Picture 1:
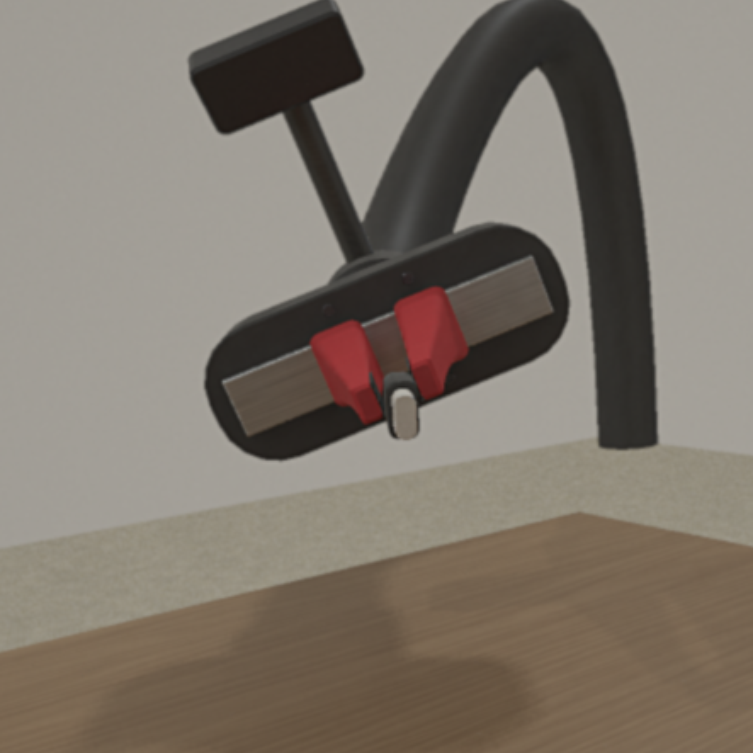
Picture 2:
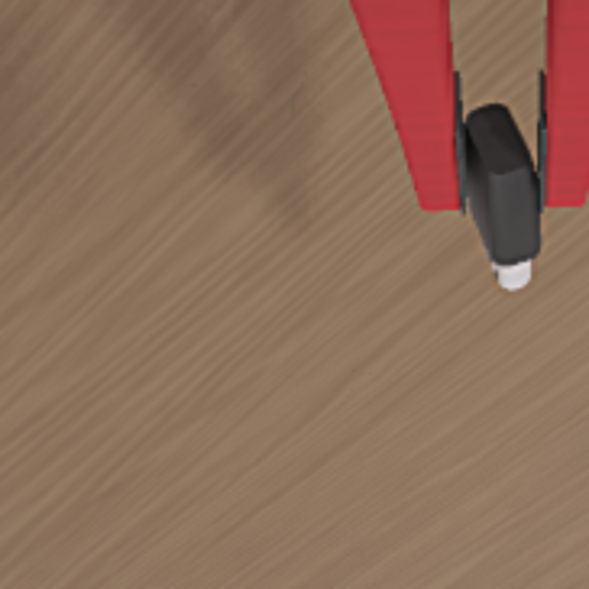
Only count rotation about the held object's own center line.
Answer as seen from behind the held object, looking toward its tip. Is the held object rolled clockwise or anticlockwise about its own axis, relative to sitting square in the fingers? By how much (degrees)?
anticlockwise, 19°

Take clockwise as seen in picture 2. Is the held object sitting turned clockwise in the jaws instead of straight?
no
